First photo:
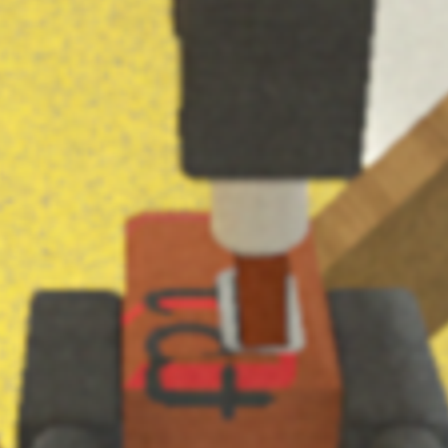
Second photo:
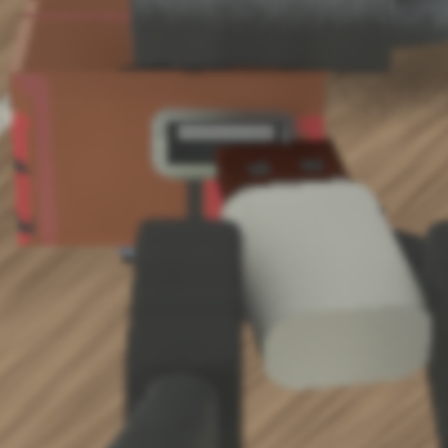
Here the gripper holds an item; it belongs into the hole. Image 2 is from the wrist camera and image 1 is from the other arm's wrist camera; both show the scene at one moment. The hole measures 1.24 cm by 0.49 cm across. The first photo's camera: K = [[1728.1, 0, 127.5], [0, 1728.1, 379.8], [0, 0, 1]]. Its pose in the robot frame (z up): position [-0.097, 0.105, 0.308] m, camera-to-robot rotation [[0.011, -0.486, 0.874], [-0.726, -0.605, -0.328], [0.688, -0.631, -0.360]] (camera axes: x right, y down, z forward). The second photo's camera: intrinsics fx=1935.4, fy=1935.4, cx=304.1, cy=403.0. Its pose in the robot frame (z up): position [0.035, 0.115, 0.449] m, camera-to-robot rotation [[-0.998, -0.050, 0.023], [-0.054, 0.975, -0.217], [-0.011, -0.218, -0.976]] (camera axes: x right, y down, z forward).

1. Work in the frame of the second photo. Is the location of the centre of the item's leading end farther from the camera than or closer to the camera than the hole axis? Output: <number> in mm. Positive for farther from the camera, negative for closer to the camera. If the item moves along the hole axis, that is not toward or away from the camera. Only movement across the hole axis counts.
0.4

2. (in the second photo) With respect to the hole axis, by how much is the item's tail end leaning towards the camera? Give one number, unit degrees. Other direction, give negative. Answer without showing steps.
-5

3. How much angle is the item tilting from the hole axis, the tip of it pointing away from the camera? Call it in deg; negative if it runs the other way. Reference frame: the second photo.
-5

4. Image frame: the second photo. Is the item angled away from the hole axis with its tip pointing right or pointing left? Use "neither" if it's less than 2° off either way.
Left

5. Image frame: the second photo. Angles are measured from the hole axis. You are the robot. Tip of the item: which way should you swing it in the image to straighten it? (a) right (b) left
a
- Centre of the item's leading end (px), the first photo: x=261, y=305
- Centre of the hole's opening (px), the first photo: x=259, y=309
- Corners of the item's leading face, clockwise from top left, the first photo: x=233, y=265, x=281, y=261, x=291, y=348, x=240, y=352
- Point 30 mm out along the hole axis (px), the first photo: x=274, y=7
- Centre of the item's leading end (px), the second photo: x=274, y=159
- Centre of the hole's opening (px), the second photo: x=225, y=143
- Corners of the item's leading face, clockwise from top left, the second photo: x=215, y=144, x=332, y=135, x=331, y=175, x=215, y=183
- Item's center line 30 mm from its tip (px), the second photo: x=338, y=320
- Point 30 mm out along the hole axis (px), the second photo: x=224, y=277
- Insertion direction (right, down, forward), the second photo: [-0.03, -0.51, 0.86]
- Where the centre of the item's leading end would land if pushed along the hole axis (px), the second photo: x=273, y=146
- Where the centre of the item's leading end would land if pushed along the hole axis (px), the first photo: x=260, y=337
